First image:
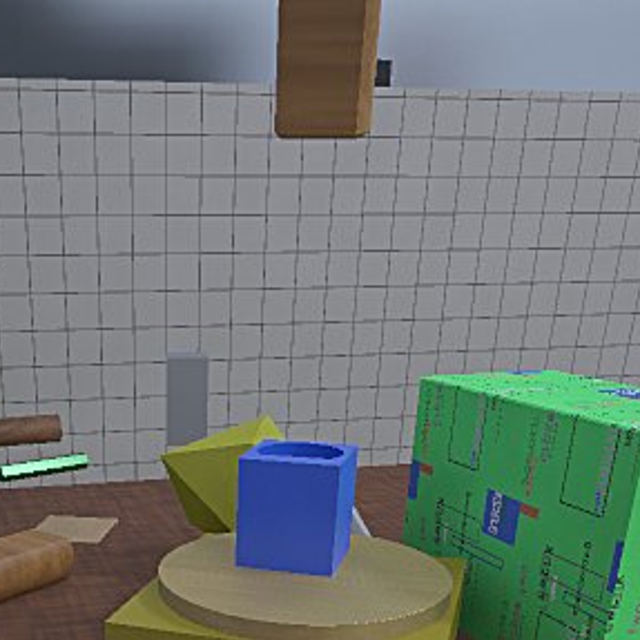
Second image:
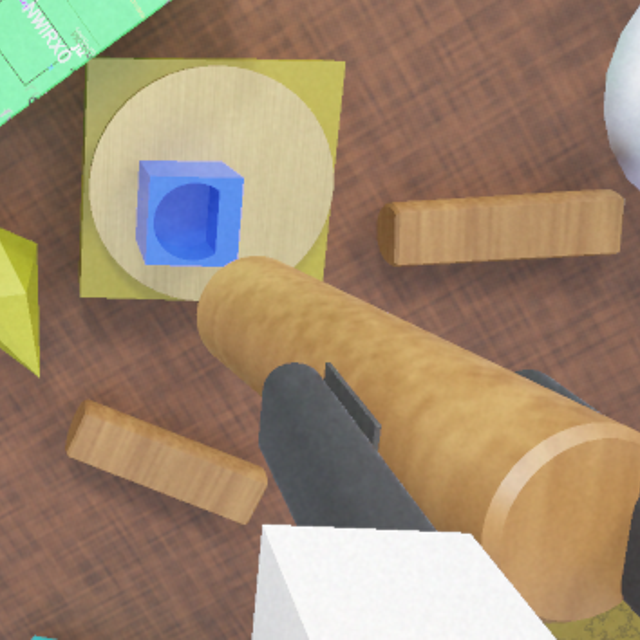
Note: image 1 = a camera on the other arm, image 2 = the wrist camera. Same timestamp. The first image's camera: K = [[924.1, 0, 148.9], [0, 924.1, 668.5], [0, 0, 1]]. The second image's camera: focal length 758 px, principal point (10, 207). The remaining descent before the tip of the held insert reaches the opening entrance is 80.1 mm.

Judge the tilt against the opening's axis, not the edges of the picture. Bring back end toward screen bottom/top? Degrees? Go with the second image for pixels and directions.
Toward screen bottom, 2°
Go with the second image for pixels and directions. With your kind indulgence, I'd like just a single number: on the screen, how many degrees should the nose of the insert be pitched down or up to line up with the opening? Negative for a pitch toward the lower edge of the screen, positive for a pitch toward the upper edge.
+2°
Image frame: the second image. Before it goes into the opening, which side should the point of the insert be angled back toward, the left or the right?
It should be angled back toward the right.
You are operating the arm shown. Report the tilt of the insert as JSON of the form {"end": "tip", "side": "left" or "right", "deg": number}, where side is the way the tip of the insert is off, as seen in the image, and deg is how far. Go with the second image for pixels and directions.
{"end": "tip", "side": "left", "deg": 13}
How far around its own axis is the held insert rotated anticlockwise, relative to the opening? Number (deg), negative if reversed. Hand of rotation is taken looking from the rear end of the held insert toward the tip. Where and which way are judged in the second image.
0
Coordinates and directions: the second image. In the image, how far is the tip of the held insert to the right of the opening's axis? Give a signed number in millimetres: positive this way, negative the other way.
-2
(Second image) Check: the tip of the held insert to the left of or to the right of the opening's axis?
Left
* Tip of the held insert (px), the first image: (321, 135)
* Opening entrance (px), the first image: (300, 451)
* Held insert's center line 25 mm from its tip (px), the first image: (328, 15)
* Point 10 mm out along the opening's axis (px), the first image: (302, 416)
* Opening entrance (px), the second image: (193, 222)
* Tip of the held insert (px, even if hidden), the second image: (248, 310)
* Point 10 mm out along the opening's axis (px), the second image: (199, 229)
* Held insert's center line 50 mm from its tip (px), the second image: (408, 413)
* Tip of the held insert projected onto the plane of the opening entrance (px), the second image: (186, 221)
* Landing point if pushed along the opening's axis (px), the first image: (302, 450)
